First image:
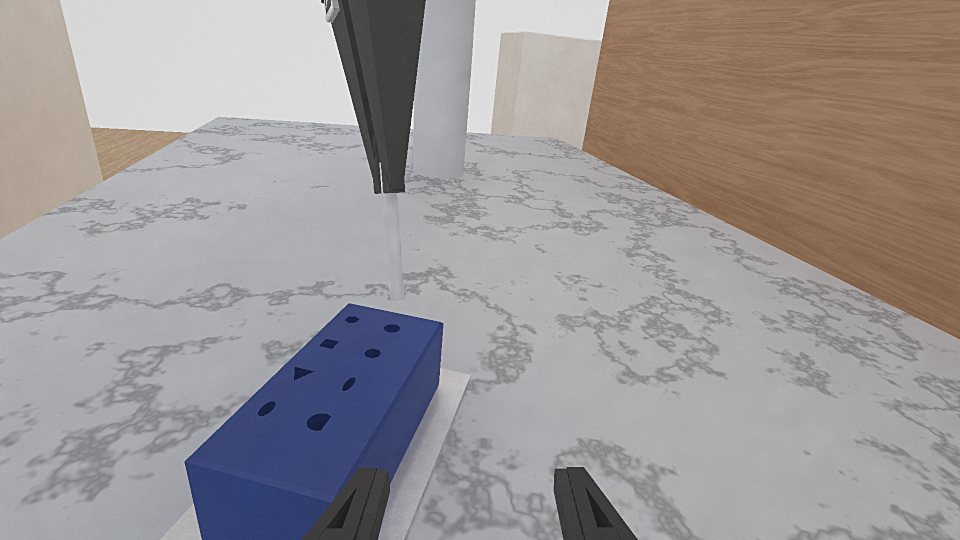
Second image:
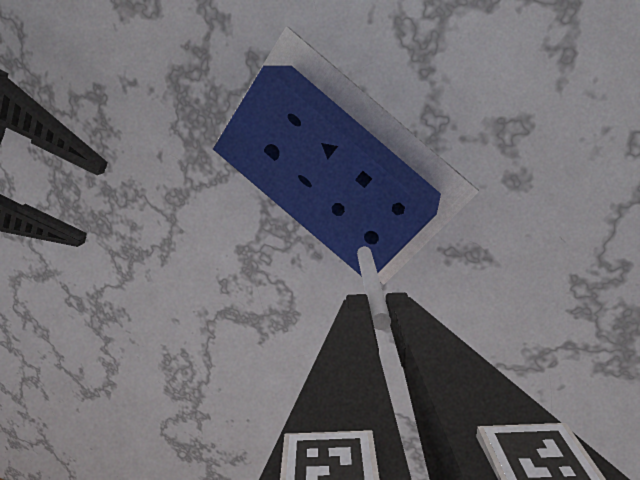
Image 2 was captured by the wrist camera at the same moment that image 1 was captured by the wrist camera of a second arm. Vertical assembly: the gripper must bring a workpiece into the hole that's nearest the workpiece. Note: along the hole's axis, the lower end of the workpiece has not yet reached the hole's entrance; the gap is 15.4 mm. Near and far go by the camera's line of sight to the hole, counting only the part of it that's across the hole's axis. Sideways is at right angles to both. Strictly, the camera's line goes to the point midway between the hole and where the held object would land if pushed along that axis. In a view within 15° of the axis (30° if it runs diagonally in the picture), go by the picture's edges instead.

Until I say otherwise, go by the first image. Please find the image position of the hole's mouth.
(392, 328)
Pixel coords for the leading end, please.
(397, 299)
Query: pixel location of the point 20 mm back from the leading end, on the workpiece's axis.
(394, 256)
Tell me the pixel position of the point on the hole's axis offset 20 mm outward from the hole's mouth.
(393, 290)
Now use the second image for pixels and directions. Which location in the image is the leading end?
(364, 253)
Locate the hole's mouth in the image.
(371, 237)
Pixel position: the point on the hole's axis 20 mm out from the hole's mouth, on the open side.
(362, 252)
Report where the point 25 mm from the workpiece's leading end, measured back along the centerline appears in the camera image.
(369, 275)
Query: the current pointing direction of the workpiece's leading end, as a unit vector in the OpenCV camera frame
[0.00, -0.35, 0.94]
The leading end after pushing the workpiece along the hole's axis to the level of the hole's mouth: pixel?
(370, 241)
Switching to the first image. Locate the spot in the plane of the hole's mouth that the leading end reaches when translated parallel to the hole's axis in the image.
(396, 327)
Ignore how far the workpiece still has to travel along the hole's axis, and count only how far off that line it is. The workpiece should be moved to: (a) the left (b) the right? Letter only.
a
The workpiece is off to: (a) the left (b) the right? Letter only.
b
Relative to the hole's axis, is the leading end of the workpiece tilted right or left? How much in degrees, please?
6 deg right
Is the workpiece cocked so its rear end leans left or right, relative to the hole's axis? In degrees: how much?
6 deg left
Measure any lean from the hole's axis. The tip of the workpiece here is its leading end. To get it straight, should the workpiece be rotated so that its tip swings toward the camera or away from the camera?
Away from the camera
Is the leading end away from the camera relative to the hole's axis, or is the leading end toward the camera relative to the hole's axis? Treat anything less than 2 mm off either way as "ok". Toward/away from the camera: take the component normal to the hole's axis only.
ok
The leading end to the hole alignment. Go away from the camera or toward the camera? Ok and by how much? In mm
0 mm
